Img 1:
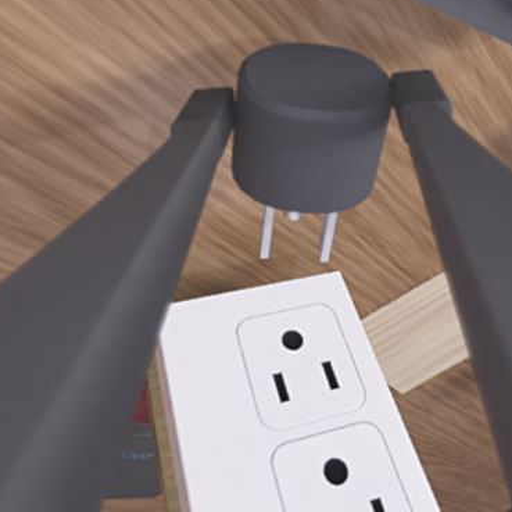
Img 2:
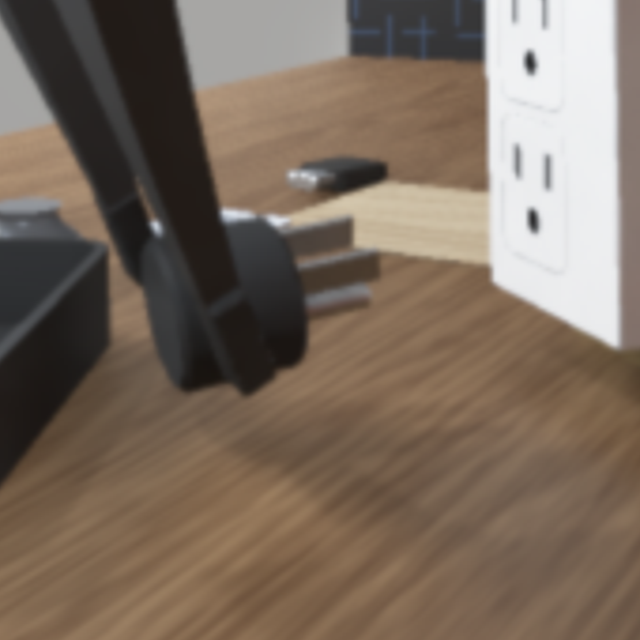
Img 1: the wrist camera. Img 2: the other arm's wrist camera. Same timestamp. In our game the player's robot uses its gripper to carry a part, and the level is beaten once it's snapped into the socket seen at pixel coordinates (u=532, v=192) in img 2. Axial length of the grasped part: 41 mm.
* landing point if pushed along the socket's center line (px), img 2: [542, 251]
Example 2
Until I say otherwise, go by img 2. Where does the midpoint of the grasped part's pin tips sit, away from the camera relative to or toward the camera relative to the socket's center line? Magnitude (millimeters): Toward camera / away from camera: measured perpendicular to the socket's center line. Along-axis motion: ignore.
toward, 0.8 mm
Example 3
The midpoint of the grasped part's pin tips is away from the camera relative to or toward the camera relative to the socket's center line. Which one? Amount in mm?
toward, 0.8 mm
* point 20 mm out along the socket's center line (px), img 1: [312, 317]
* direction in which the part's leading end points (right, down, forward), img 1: [-0.11, 0.83, 0.54]
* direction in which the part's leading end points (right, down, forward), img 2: [0.95, -0.15, 0.27]
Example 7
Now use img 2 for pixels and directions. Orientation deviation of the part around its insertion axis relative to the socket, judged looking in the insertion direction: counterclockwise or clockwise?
clockwise
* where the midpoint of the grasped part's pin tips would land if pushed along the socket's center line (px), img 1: [273, 324]
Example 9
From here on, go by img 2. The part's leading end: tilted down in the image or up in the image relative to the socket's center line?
up
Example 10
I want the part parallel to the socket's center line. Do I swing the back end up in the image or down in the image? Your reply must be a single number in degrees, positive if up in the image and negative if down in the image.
+7
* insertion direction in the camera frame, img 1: [-0.14, 0.76, 0.64]
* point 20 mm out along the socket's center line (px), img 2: [442, 200]
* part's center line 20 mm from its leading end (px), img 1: [303, 162]
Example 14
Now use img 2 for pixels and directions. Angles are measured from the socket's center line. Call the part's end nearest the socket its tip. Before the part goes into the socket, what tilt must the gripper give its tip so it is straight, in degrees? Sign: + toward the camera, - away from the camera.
-2°
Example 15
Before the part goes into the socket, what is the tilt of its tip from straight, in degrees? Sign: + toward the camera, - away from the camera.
+2°
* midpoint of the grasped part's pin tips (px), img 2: [366, 269]
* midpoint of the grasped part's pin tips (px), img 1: [293, 232]
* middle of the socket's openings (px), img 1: [299, 361]
